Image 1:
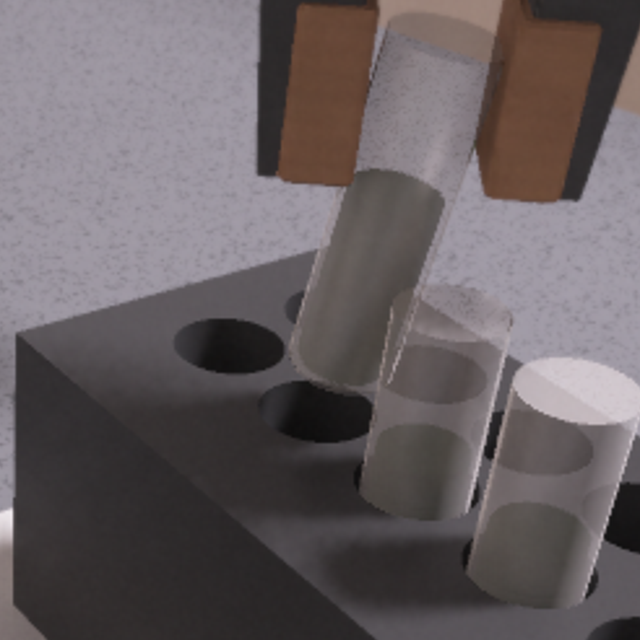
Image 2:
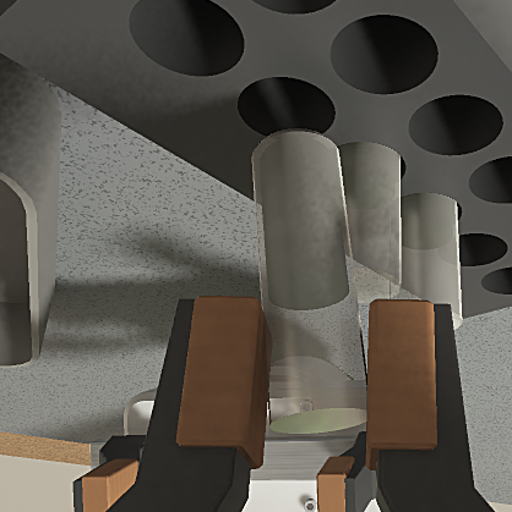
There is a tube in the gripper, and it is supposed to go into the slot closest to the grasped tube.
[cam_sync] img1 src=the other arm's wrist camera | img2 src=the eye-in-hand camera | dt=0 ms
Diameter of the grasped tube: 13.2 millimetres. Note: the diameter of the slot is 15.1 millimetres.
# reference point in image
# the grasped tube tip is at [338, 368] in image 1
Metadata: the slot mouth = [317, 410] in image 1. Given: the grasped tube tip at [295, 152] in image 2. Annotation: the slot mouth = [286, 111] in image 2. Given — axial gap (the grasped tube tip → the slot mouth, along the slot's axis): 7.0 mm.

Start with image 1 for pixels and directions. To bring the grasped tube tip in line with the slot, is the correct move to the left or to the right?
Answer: Left

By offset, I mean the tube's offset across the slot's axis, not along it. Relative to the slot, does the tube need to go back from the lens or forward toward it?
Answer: Back from the lens, 1.0 mm.

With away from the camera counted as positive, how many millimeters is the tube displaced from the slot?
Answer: -1.0 mm

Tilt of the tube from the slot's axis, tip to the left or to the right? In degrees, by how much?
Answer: Left, 8°

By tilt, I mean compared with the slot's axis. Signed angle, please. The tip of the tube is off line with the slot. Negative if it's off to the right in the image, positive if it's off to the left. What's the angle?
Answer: 8°

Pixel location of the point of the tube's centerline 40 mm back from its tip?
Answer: [443, 52]

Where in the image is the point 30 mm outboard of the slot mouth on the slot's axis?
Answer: [352, 186]

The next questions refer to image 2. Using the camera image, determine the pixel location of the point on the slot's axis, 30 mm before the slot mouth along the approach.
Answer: [272, 286]

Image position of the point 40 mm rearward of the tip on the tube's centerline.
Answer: [320, 409]

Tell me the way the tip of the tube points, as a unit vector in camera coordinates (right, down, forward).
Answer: [-0.13, -0.91, 0.38]

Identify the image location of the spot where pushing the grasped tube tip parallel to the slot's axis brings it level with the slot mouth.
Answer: [298, 116]

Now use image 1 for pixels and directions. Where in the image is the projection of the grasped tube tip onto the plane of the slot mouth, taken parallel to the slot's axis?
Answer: [330, 416]
